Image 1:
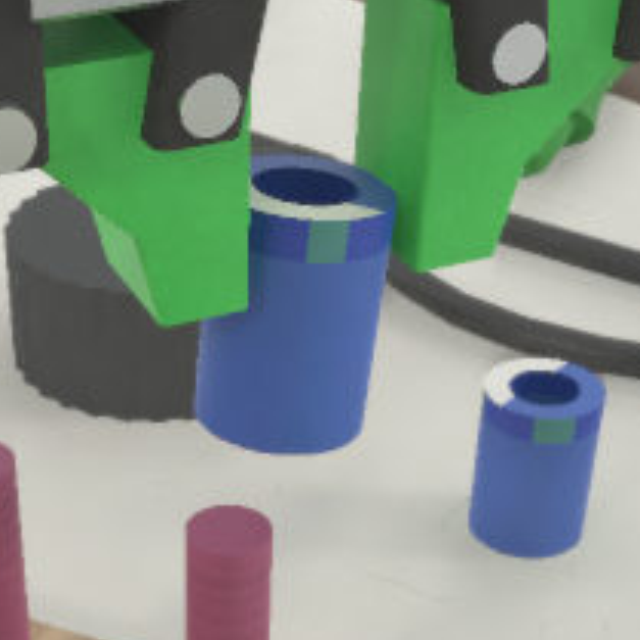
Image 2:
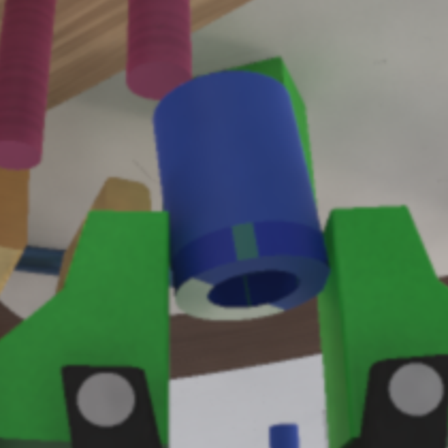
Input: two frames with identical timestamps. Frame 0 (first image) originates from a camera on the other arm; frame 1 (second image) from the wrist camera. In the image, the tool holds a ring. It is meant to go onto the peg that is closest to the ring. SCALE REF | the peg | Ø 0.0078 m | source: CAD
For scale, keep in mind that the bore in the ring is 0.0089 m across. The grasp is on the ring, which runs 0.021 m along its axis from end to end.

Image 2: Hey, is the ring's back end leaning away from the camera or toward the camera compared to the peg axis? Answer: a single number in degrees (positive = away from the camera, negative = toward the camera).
-1
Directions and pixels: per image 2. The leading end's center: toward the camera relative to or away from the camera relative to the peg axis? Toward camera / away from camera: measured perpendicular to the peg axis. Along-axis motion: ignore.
Toward
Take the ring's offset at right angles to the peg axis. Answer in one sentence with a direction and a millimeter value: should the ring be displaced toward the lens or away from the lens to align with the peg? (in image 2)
It should be displaced 4.3 mm away from the lens.
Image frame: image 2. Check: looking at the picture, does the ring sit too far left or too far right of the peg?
Too far right
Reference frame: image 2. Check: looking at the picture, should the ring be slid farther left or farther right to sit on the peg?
Farther left
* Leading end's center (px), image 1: [278, 417]
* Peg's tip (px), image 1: [228, 529]
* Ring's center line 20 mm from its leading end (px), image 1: [304, 198]
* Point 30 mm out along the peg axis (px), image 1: [231, 207]
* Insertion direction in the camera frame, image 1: [0.00, 0.79, 0.62]
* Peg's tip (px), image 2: [159, 81]
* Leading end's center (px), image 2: [221, 111]
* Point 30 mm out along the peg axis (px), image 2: [160, 327]
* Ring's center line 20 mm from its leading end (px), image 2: [252, 280]
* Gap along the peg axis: 7.3 mm
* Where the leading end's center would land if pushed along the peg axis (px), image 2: [218, 57]
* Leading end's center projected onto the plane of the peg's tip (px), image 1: [276, 486]
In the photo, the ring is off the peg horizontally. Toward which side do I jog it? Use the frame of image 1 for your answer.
The left side
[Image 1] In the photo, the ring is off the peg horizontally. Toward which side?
The right side
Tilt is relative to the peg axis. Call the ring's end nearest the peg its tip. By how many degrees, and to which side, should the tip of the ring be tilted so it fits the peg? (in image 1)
5° to the right
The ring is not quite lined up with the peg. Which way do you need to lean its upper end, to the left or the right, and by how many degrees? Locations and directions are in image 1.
To the left, 5°
